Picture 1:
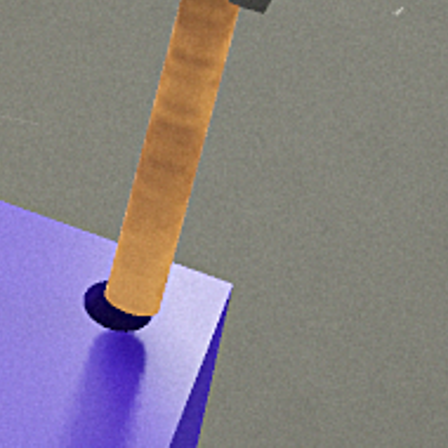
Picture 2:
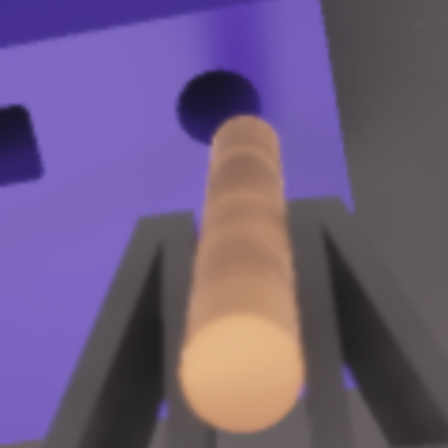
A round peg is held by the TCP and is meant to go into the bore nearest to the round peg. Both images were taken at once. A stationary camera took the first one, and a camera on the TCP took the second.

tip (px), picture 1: (132, 301)
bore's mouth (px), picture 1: (118, 305)
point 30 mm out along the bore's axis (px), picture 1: (160, 70)
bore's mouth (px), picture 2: (218, 108)
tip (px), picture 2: (245, 149)
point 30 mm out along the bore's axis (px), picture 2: (232, 308)
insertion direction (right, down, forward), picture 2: [0.00, -0.53, 0.85]
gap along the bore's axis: 3.5 mm
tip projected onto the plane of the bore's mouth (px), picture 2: (243, 129)
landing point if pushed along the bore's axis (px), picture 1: (127, 327)
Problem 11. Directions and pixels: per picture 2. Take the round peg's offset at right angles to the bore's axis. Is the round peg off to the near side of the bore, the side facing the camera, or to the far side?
far
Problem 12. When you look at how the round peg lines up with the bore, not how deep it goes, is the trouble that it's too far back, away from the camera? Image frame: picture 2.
Yes
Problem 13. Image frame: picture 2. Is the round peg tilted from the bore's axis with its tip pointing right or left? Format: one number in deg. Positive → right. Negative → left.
1
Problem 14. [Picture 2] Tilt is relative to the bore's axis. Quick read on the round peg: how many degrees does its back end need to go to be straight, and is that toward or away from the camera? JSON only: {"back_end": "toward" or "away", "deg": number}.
{"back_end": "away", "deg": 19}
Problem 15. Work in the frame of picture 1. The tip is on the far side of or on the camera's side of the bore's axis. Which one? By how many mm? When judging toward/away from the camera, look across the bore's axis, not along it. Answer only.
camera's side, 2.6 mm
